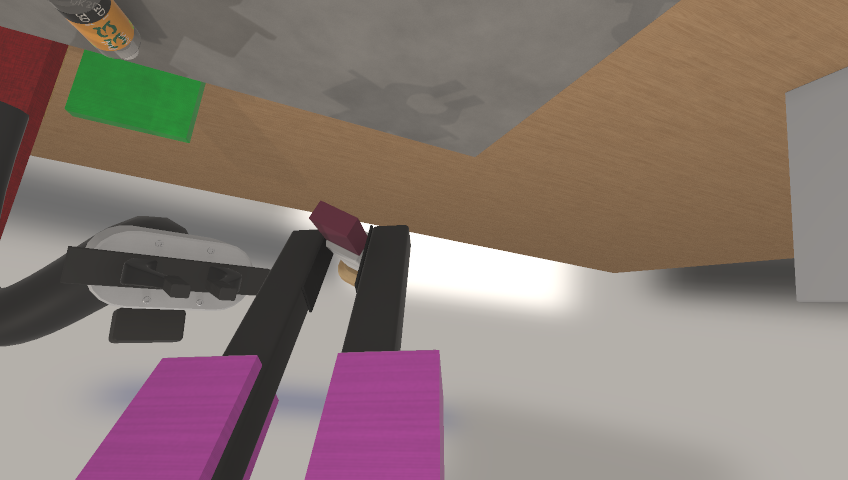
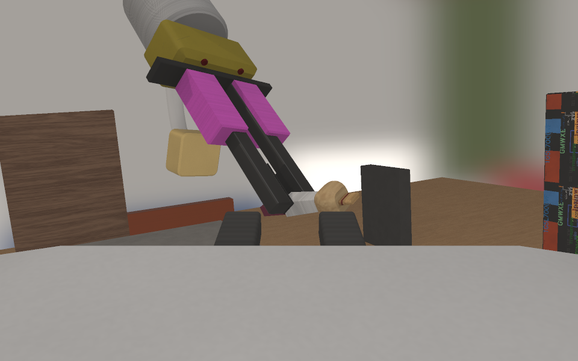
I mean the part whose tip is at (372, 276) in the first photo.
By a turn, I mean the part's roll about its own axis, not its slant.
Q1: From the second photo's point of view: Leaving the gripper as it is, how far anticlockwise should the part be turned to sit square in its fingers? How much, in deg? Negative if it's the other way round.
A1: -29

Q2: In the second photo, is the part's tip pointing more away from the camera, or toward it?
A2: Toward

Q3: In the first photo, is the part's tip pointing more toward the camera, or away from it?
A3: Away
